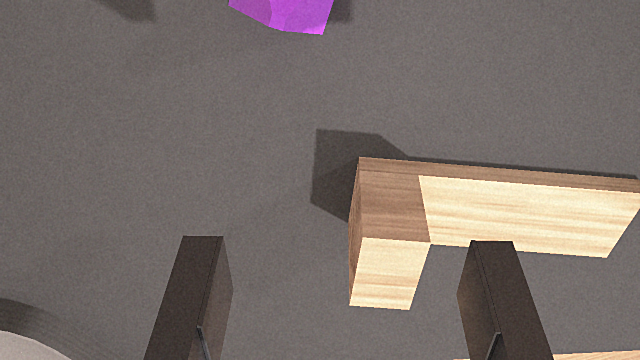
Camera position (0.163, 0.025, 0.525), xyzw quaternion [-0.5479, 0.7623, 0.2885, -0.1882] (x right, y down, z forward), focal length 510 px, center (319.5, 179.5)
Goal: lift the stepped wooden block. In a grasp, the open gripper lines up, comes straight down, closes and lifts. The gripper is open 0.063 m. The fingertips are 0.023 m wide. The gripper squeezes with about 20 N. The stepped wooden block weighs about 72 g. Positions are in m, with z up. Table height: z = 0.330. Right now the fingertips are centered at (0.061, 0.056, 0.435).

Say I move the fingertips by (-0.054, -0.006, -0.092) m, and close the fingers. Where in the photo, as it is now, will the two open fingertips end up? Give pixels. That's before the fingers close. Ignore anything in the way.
(322, 182) and (457, 184)

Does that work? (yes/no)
yes

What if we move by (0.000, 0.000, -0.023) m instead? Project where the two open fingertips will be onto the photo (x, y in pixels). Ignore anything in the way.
(241, 205) and (448, 208)

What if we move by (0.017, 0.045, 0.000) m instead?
(52, 256) and (284, 260)

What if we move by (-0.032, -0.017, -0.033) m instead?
(327, 240) and (508, 242)

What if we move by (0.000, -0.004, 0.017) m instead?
(233, 316) and (494, 321)

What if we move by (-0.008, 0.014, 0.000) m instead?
(196, 290) and (416, 294)

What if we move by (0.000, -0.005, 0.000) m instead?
(245, 260) and (481, 264)
